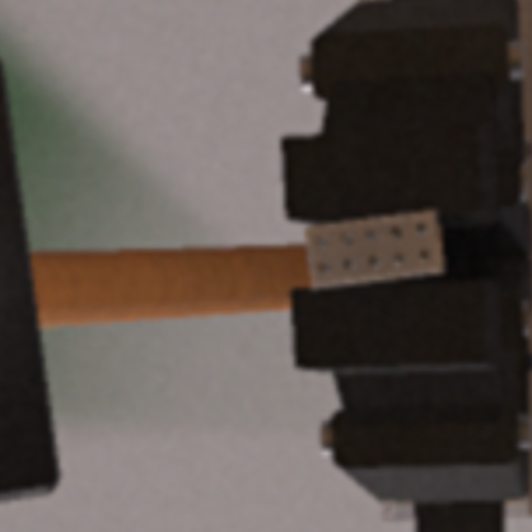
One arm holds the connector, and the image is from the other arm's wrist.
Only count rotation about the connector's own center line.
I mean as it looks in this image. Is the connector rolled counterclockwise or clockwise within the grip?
counterclockwise

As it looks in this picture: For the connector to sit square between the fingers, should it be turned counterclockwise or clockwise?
clockwise
